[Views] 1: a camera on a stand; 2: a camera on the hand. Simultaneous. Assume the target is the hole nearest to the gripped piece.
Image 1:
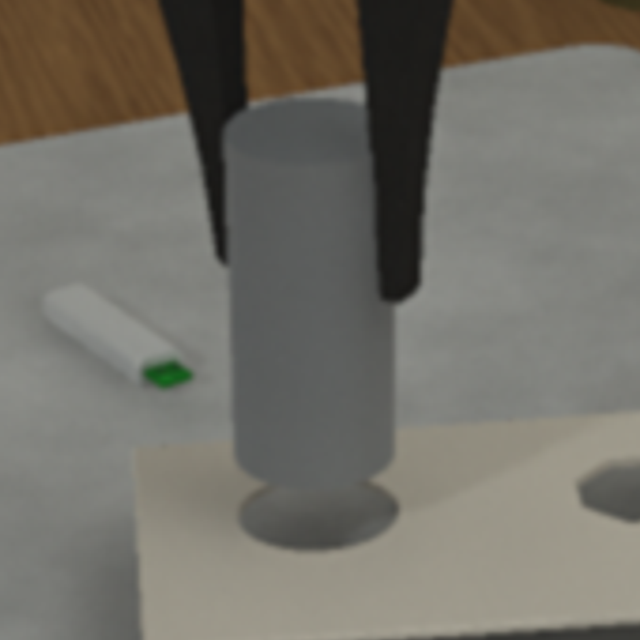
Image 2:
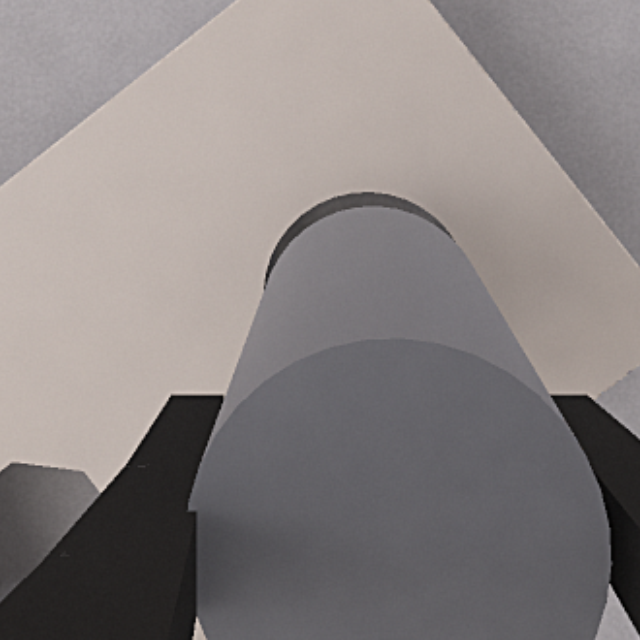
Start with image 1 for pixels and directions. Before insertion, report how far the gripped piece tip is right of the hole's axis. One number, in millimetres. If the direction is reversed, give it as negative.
-0.1

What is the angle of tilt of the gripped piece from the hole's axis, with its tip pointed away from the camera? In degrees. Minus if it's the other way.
1

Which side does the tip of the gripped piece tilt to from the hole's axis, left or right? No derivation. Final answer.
Left

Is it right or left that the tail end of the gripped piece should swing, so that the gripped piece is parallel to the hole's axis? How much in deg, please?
Left, 2 deg
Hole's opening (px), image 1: (318, 512)
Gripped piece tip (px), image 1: (314, 450)
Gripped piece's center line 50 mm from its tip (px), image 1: (310, 193)
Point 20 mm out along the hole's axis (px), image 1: (313, 413)
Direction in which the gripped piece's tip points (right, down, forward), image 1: [0.02, 0.85, 0.53]
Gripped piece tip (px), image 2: (373, 318)
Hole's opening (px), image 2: (367, 295)
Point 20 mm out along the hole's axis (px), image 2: (376, 334)
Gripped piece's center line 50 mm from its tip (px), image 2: (388, 480)
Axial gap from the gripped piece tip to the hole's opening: 12.4 mm
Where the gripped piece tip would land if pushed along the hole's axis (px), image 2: (368, 295)
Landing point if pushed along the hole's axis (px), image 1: (317, 511)

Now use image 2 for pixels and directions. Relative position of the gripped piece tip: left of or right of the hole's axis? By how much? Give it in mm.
Right, 0.2 mm
